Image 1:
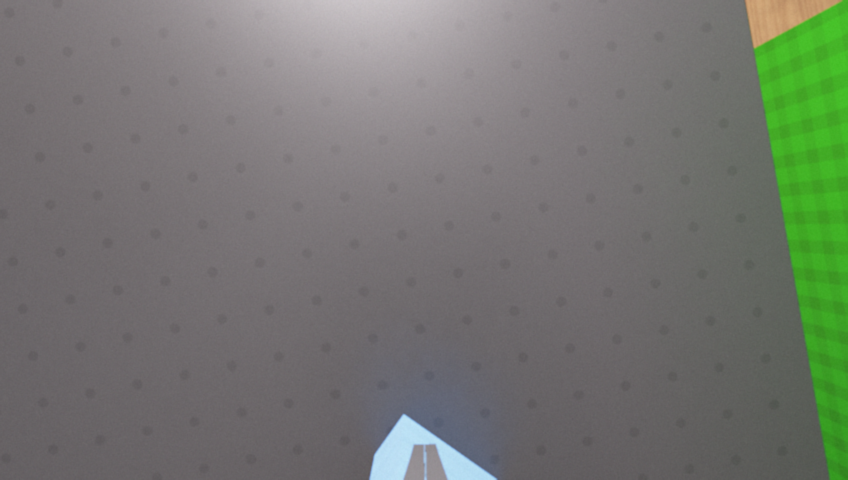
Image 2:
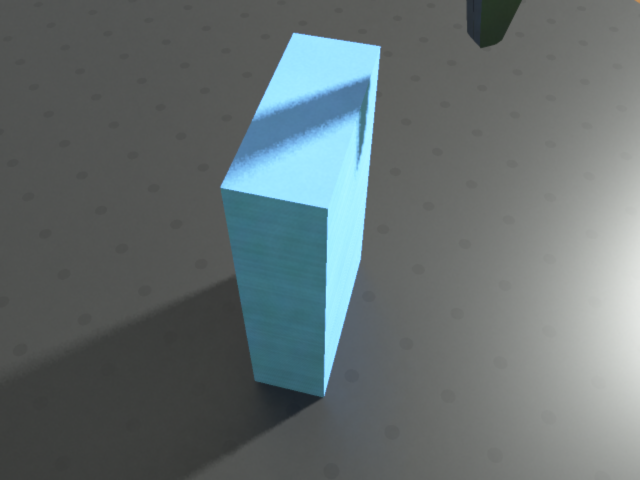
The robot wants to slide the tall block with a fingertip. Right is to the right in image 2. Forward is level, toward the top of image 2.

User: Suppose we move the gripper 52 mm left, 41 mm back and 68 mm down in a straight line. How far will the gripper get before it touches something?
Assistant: About 40 mm
